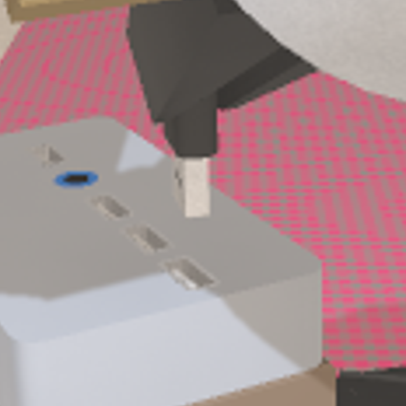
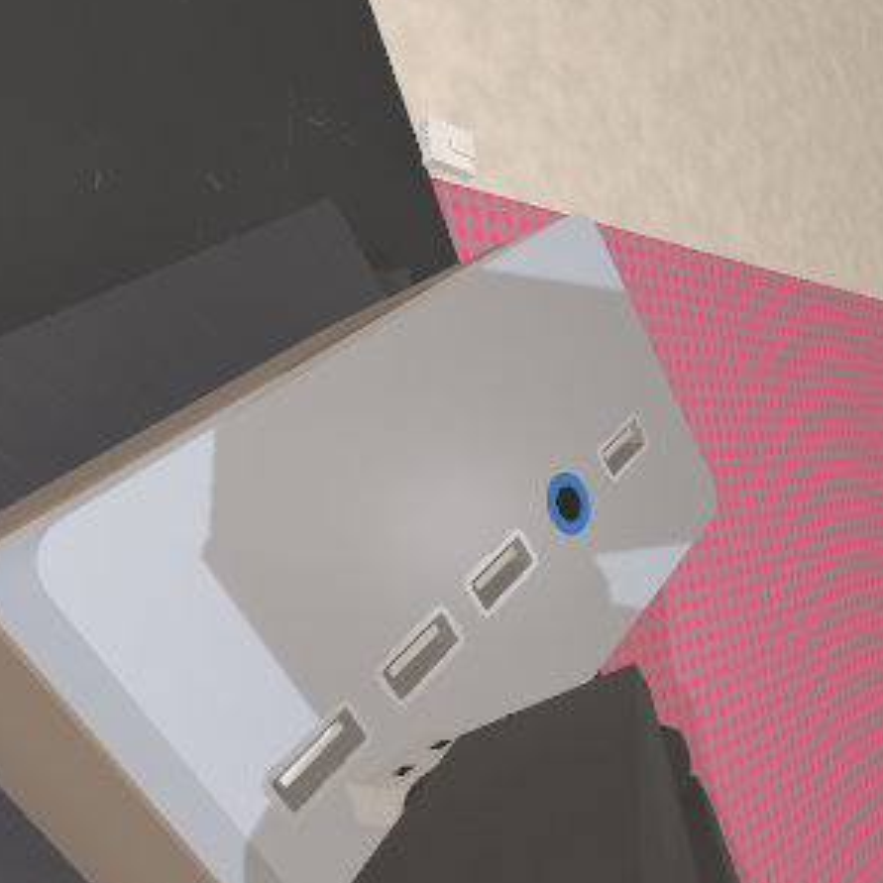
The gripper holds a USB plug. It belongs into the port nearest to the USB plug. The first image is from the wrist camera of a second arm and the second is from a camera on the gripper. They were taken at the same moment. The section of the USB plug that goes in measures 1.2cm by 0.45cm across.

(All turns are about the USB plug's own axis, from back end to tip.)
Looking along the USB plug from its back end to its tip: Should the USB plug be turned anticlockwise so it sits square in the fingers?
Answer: Yes
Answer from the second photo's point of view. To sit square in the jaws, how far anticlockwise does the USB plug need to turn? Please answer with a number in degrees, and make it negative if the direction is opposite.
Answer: 16
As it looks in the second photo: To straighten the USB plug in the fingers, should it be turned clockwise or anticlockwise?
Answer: Anticlockwise
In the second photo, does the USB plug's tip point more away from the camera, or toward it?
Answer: Away
